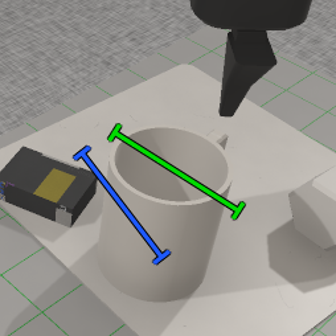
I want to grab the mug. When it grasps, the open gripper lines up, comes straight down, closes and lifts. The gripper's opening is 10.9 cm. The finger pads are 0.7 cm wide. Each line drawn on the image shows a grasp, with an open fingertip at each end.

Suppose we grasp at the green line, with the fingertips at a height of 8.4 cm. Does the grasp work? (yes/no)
yes
